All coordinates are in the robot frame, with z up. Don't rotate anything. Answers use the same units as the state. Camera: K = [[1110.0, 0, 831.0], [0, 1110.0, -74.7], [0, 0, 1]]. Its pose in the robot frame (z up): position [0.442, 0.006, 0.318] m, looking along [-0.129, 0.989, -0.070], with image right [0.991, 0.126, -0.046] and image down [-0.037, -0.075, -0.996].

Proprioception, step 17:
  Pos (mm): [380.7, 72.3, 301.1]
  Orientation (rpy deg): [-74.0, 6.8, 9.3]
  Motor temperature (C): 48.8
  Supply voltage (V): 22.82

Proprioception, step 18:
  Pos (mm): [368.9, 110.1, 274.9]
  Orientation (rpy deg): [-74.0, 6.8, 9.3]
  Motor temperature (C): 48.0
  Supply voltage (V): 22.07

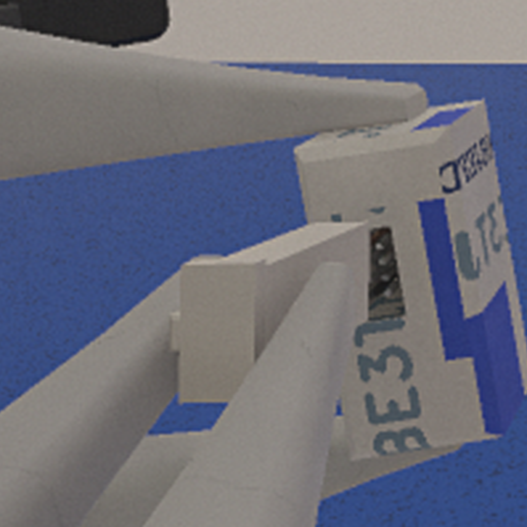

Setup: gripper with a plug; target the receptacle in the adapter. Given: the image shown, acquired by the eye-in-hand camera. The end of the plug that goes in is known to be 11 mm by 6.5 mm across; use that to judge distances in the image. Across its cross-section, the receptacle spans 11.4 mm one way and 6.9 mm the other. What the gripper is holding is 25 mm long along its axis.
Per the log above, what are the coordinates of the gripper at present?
[368.9, 110.1, 274.9]
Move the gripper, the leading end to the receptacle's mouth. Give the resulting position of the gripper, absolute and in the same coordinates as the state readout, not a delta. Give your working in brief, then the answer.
Now at [368.9, 110.1, 274.9]
Move by [-0.6, 6.7, -3.3]
x: 368.9 - 0.6 = 368.3
y: 110.1 + 6.7 = 116.8
z: 274.9 - 3.3 = 271.6
Final answer: [368.3, 116.8, 271.6]
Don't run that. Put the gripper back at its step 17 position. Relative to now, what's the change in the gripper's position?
[11.8, -37.8, 26.2]
